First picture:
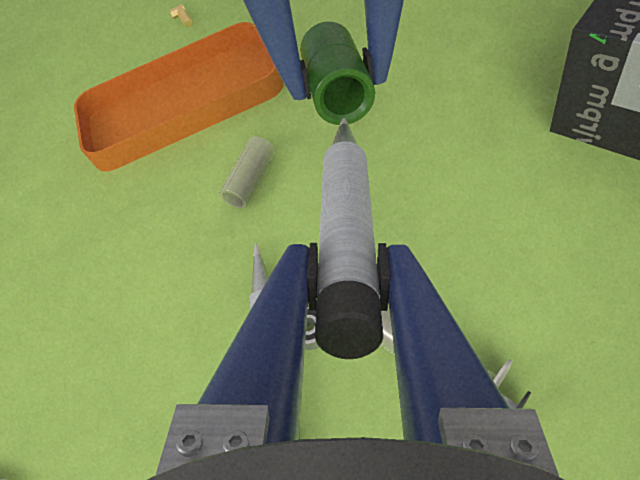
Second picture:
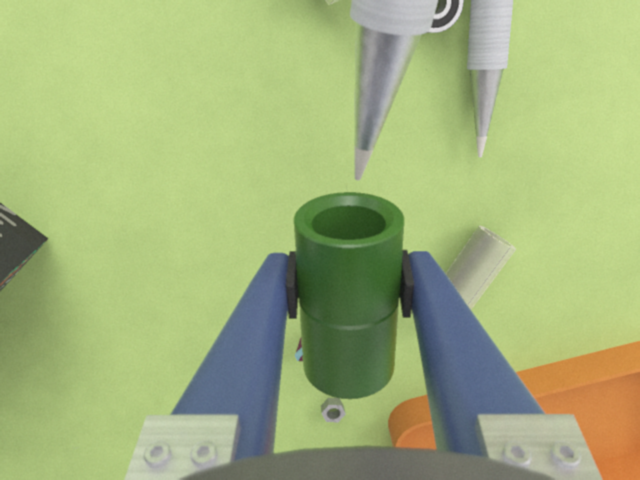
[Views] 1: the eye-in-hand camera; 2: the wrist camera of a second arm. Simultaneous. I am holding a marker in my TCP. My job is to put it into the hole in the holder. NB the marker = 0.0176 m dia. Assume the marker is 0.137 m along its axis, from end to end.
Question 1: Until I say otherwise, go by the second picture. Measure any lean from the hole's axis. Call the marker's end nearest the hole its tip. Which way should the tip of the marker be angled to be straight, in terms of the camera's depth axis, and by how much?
Toward the camera, 9°
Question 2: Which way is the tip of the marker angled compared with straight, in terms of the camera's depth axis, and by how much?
Away from the camera, 9°
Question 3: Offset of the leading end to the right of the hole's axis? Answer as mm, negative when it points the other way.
2.3
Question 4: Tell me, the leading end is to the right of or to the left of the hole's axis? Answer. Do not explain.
right
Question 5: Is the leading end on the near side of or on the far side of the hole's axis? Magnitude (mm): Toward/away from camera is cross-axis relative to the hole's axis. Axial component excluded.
6.1 mm to the far side
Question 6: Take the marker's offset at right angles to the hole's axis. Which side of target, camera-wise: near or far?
Far.
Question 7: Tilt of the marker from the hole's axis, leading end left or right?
left
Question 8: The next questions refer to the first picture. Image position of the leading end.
(344, 119)
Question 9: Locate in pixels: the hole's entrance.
(344, 98)
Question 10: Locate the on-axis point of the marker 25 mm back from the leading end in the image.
(344, 143)
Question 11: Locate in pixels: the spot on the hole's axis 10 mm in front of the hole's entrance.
(348, 109)
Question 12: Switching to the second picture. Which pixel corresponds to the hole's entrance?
(348, 216)
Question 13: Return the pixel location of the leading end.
(357, 178)
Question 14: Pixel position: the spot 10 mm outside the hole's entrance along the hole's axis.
(348, 182)
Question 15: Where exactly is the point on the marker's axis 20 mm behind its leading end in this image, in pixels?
(371, 110)
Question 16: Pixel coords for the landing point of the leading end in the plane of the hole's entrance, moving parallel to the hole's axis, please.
(357, 205)
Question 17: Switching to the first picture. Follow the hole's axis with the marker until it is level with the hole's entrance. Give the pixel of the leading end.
(340, 110)
